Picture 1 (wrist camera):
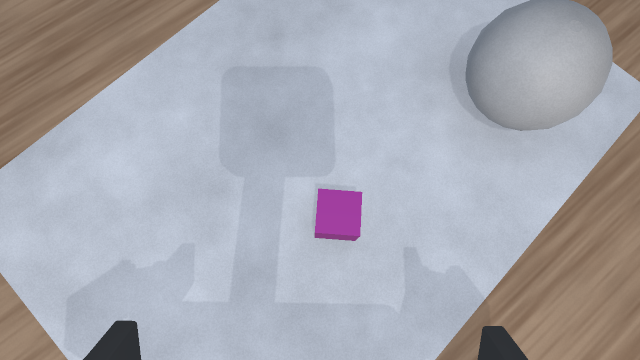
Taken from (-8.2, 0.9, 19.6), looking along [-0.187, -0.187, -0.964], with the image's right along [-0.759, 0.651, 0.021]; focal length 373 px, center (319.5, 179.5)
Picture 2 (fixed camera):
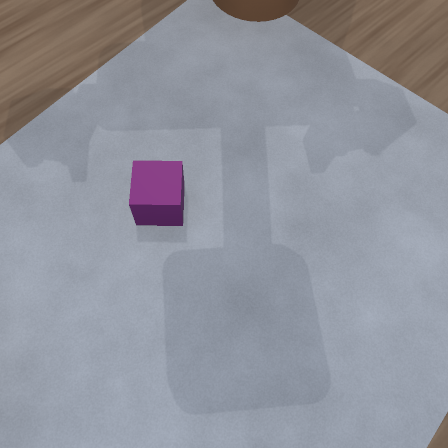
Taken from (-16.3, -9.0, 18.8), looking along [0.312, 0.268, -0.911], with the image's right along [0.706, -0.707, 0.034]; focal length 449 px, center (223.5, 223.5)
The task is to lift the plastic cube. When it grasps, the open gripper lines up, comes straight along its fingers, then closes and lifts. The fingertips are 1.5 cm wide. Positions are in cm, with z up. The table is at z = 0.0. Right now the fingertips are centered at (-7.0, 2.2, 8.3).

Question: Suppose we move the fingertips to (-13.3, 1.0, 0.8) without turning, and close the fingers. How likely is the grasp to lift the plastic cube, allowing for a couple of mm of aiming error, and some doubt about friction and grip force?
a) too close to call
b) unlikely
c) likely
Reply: c
